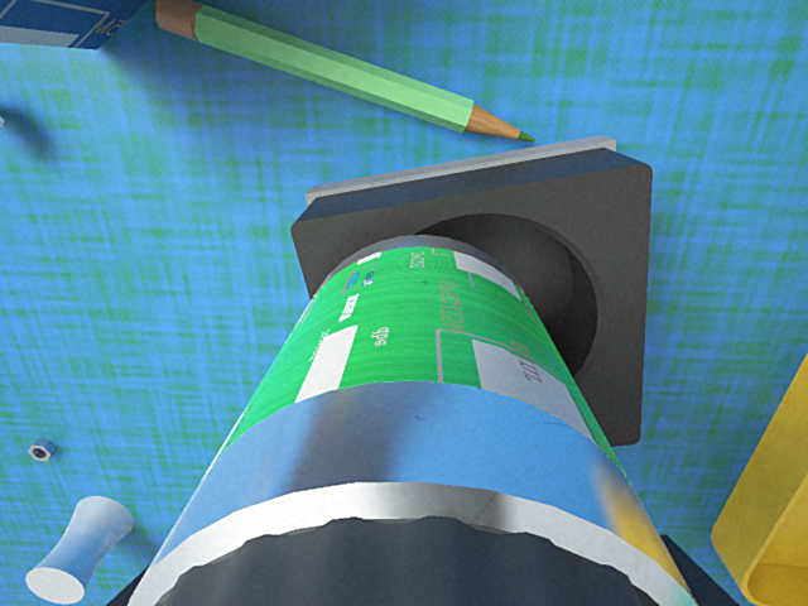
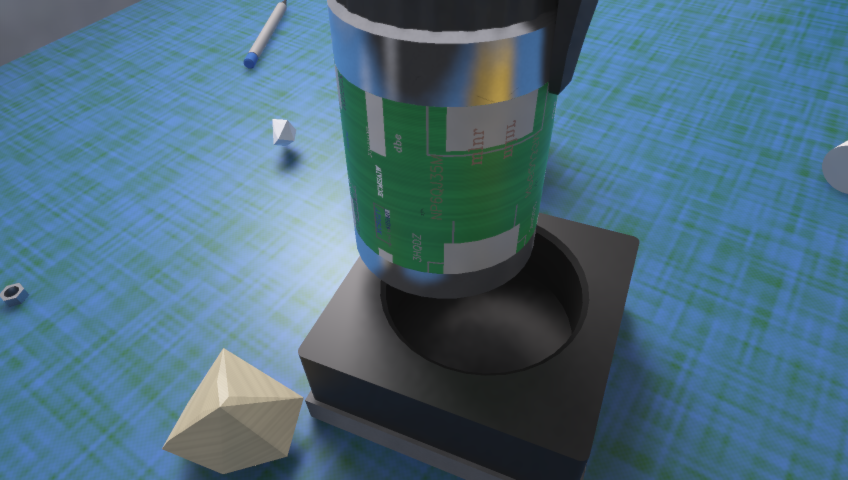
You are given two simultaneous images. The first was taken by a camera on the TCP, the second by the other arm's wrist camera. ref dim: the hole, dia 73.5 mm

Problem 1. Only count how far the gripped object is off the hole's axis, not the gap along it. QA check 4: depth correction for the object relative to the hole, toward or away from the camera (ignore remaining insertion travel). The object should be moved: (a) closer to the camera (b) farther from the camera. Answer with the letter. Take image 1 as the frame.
b

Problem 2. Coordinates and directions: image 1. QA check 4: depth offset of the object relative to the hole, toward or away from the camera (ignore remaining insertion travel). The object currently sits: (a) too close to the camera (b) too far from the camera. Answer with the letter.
a

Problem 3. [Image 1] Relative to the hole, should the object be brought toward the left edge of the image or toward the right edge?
It should be brought toward the right edge.

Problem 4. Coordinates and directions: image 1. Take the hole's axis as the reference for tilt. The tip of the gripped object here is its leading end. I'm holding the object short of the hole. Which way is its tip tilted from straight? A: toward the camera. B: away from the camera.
B

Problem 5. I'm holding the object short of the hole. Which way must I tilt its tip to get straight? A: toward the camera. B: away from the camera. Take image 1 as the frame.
A
